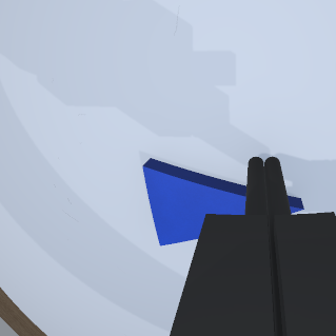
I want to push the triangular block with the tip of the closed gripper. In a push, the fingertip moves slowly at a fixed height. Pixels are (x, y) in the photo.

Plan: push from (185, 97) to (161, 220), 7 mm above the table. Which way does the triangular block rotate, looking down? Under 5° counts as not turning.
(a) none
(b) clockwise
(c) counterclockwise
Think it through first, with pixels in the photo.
In the photo, it goes mostly down.
The center of mass is at (201, 206).
The push's line passes left of the center of mass.
Pushing down, left of the center of mass, turns it counterclockwise.
Answer: c
